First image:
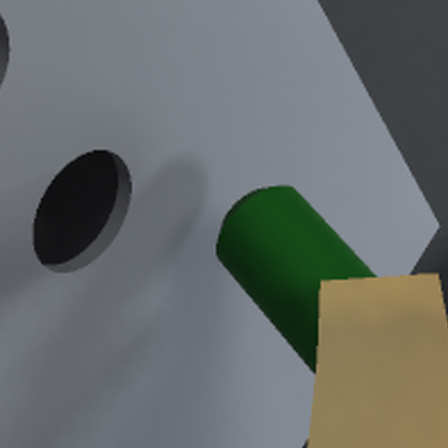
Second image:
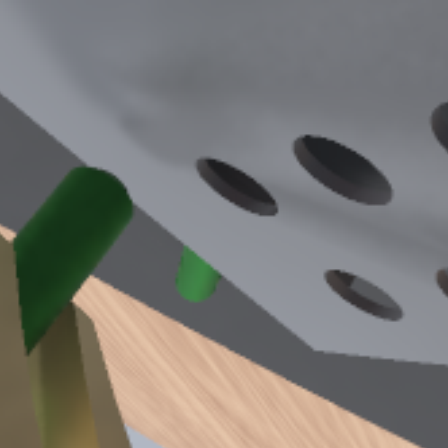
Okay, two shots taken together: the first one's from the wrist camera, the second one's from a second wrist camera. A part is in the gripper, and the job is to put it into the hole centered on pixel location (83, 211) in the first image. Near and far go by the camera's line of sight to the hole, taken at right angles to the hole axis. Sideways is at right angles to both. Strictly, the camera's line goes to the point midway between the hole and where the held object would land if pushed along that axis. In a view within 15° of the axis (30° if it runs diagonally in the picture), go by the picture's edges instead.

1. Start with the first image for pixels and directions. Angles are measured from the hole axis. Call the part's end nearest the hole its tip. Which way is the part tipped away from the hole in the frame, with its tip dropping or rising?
rising

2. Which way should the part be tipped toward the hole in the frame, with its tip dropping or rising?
dropping

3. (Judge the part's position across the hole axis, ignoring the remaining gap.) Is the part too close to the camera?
No.

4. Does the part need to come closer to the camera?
Yes.

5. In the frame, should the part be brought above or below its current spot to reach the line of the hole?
Below

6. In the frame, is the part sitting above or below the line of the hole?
Above

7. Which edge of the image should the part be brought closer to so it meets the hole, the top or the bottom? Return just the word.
bottom
